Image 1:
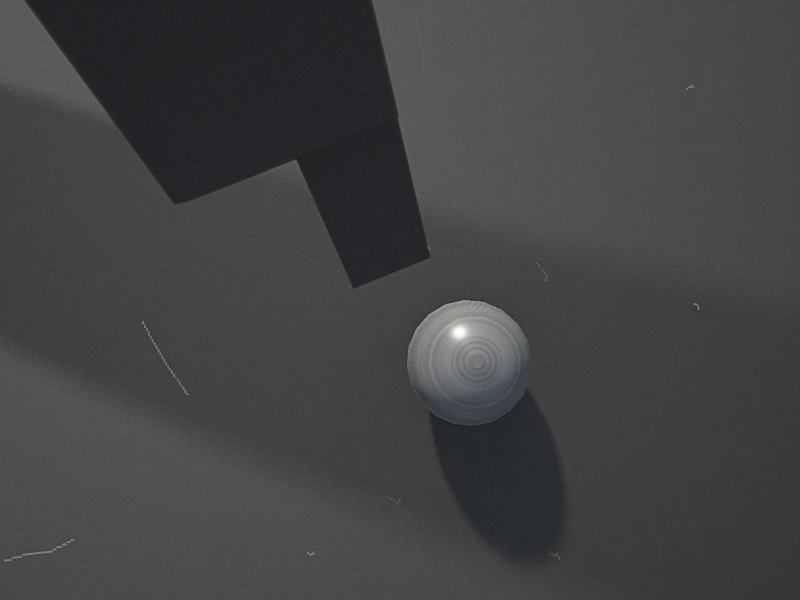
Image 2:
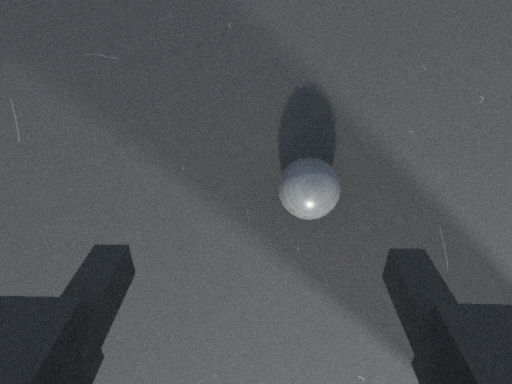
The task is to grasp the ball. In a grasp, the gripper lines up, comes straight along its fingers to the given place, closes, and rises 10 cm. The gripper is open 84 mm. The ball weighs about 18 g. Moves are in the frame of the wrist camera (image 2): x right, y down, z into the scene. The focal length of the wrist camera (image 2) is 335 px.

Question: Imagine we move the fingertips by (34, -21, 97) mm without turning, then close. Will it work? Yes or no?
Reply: Yes

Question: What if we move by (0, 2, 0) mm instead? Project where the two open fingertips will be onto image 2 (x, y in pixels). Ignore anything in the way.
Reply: (132, 262) and (385, 266)

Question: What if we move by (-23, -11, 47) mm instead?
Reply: (121, 215) and (298, 217)

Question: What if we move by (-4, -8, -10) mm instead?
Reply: (107, 239) and (384, 243)

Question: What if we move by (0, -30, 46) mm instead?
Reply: (168, 176) and (347, 178)
